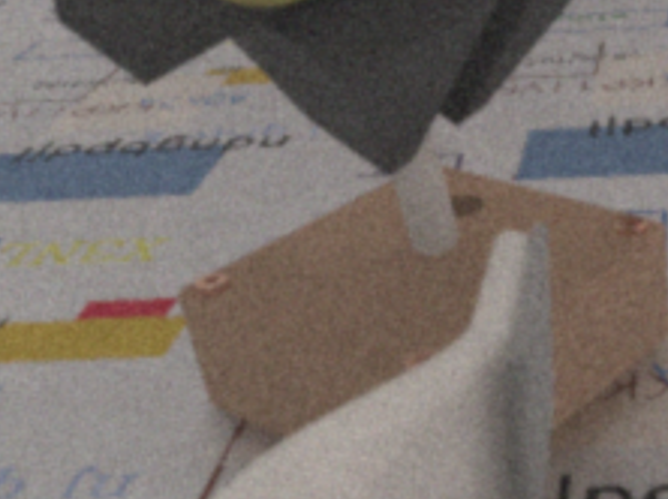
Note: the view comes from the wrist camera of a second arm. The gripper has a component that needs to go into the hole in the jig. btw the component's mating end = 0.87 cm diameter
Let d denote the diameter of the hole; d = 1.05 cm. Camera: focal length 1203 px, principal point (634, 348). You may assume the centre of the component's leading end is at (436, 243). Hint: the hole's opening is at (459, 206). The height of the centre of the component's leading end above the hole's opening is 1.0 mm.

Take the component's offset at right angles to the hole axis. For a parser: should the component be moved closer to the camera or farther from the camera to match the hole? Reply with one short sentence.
It should be moved farther from the camera.
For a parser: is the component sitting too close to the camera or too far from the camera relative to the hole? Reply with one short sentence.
It is too close to the camera.
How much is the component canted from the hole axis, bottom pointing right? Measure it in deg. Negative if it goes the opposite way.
+4.9
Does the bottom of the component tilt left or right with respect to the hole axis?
Right
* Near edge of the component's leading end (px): (438, 255)
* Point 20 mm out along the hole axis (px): (444, 110)
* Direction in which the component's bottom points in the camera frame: [0.12, 0.75, 0.65]
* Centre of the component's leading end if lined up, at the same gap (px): (458, 201)
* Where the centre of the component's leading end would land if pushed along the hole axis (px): (437, 248)
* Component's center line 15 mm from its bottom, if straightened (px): (423, 168)
